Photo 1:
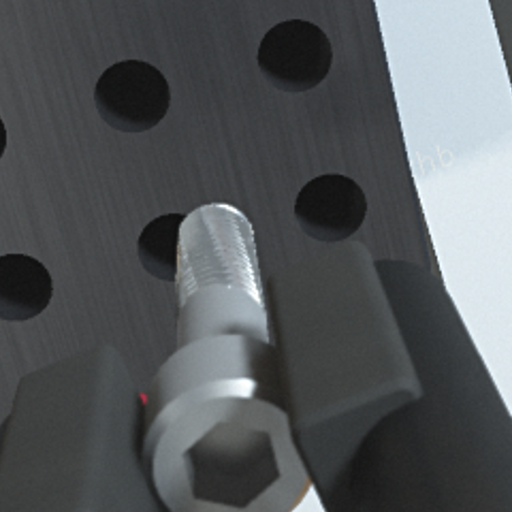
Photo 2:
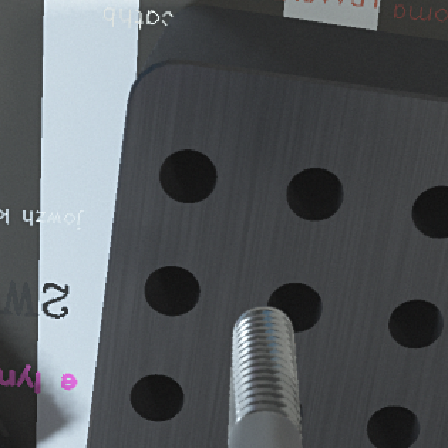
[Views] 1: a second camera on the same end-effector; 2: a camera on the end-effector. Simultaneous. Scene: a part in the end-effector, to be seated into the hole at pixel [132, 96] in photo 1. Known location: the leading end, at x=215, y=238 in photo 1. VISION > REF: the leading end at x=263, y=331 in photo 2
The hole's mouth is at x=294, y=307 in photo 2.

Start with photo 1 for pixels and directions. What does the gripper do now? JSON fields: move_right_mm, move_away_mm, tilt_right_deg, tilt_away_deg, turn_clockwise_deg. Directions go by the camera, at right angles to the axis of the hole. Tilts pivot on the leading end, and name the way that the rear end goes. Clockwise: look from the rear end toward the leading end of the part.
{"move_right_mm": -8.9, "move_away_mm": -8.8, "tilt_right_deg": 1, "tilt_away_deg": 0, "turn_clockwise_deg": 0}
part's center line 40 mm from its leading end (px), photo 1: x=231, y=461
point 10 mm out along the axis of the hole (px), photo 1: x=129, y=120
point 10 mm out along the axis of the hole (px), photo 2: x=297, y=346
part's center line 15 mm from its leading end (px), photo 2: x=264, y=412
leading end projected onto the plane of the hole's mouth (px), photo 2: x=264, y=243
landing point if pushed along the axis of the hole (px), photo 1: x=207, y=165
